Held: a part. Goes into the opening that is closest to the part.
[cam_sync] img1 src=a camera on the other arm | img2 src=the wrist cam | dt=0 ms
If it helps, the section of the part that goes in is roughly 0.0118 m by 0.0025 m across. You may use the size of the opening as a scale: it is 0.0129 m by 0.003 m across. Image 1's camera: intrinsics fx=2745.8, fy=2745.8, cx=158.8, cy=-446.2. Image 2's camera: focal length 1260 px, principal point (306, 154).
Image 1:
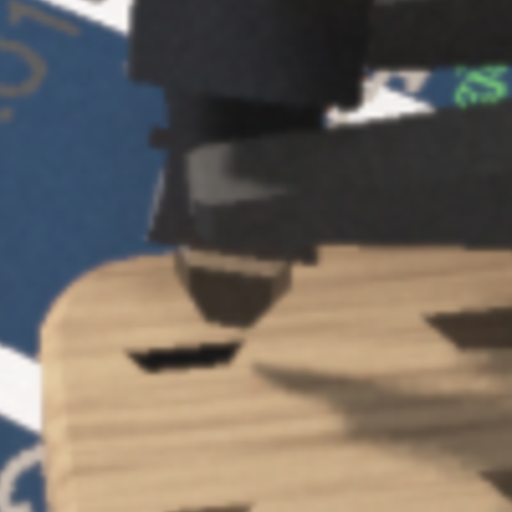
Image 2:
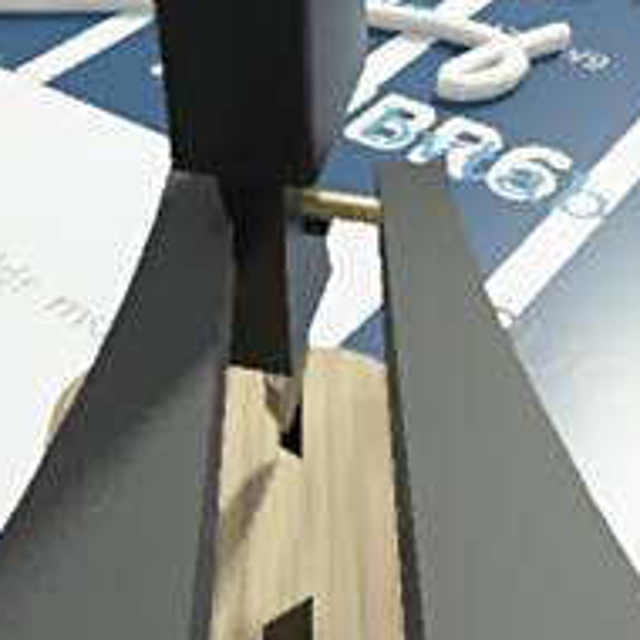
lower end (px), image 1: (228, 322)
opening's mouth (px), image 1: (186, 357)
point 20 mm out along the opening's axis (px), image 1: (188, 229)
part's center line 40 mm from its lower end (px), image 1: (250, 51)
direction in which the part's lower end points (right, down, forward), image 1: [-0.04, 0.80, 0.60]
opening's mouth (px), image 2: (290, 419)
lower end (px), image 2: (287, 413)
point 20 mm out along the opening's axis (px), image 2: (287, 289)
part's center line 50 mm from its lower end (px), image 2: (269, 31)
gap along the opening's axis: 5.2 mm
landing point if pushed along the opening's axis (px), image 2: (288, 446)
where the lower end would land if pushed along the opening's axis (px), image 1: (227, 355)
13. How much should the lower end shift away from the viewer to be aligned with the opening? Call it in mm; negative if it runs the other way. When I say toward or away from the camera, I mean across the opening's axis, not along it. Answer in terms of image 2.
4.2
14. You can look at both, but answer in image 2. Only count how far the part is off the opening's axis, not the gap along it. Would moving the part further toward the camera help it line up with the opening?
No
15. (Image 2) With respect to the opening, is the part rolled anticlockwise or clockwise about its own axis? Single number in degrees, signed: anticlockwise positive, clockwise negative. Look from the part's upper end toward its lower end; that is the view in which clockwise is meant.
-15.1
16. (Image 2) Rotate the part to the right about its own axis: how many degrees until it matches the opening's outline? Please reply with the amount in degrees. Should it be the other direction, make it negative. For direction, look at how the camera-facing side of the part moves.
15.1
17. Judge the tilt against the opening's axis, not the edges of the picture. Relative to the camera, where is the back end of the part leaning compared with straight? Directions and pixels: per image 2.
Toward the camera
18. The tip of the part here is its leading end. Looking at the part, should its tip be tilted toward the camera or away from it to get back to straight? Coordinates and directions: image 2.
toward
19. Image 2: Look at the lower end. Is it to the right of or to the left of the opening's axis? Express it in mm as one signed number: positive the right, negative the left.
-0.3
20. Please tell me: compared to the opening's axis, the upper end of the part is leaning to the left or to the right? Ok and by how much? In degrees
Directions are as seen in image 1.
right, 2.0°
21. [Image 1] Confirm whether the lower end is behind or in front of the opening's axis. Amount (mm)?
behind, 0.5 mm
